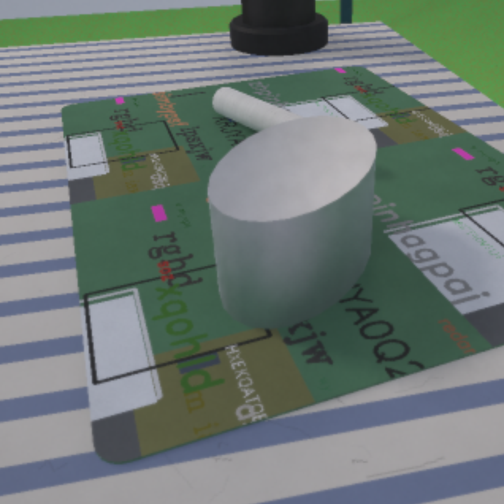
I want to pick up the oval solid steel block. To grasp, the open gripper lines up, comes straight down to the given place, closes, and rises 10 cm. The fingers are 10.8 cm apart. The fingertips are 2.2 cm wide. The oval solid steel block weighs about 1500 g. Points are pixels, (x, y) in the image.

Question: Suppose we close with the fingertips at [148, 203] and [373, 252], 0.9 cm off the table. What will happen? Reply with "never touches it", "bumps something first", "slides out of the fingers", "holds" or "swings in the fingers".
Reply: holds
